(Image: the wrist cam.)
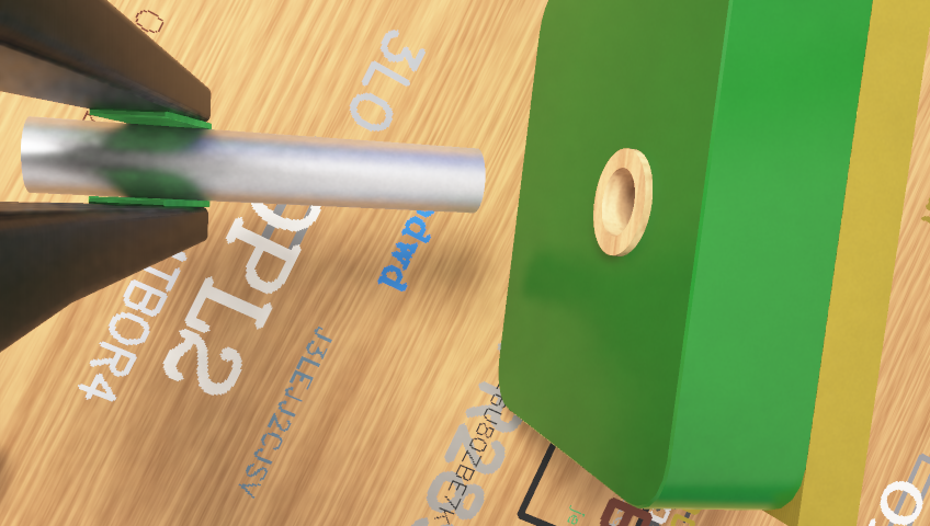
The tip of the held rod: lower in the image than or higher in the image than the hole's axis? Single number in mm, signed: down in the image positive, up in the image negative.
-0.3
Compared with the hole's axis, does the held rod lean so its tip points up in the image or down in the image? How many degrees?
4° up
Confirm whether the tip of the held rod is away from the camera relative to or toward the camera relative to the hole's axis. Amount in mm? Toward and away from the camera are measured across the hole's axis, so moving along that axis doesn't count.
4.8 mm away
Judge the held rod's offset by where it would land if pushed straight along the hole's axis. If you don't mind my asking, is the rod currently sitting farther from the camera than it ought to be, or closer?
farther
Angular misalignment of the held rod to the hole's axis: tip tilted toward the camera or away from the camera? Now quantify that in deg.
1° away
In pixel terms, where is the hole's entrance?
(617, 201)
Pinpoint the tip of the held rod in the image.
(474, 180)
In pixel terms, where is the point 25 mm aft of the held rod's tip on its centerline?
(353, 173)
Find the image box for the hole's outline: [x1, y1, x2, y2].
[601, 167, 634, 235]
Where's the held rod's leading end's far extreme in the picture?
(465, 179)
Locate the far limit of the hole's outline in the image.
(602, 199)
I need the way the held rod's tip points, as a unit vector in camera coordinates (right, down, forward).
[0.95, 0.02, 0.30]
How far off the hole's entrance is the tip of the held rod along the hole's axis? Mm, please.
30.4 mm
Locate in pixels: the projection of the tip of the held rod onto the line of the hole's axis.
(481, 183)
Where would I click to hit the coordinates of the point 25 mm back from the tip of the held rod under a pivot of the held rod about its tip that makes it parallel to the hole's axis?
(354, 164)
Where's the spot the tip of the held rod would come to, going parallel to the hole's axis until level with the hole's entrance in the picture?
(607, 199)
